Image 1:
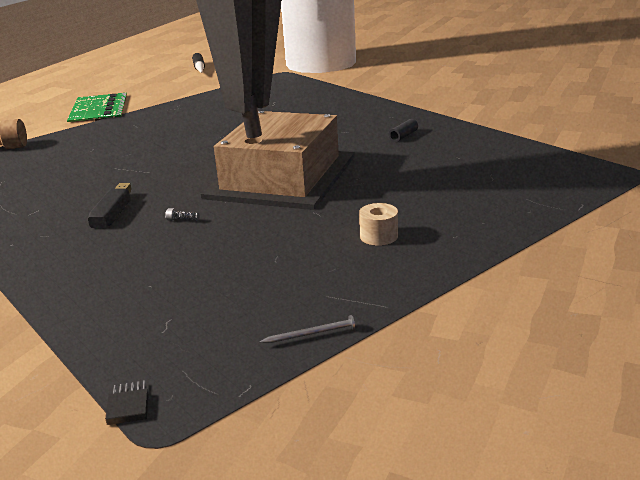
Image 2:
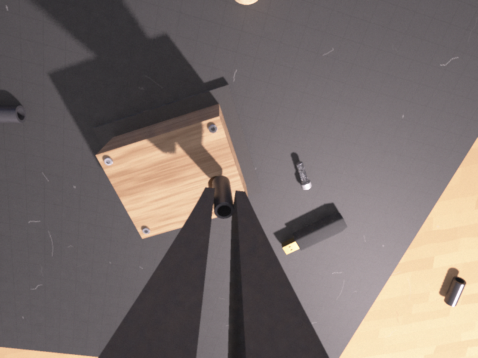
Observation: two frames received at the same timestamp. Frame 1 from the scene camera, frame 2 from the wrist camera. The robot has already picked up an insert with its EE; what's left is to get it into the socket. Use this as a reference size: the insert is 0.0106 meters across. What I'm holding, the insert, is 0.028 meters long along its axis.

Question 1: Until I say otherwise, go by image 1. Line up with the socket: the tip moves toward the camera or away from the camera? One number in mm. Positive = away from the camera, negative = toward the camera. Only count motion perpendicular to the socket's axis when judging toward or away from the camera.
+4.1

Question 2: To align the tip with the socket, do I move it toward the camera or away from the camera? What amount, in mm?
away, 4.1 mm

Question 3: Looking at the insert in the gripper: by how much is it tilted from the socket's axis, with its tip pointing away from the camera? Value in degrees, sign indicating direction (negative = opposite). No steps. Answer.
-0.6

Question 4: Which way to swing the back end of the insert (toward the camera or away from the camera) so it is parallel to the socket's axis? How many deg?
toward, 0.6°

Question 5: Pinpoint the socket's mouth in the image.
x=253, y=140

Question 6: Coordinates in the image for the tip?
x=254, y=135

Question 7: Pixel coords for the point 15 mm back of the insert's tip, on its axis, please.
x=250, y=113

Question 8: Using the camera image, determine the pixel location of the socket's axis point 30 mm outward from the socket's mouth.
x=248, y=97

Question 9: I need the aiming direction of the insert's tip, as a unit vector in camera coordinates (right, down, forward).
[0.14, 0.87, 0.47]

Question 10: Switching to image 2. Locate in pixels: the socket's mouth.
x=217, y=184

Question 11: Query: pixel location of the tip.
x=221, y=183

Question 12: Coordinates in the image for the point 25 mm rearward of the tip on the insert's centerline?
x=223, y=207

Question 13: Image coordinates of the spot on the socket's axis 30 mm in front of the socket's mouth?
x=217, y=210

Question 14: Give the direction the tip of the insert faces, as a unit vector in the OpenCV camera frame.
[-0.11, -0.50, 0.86]

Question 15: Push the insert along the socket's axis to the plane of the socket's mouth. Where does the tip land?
x=221, y=179

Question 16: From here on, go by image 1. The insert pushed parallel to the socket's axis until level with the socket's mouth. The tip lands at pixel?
x=255, y=142

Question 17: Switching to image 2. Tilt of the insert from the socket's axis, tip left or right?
left
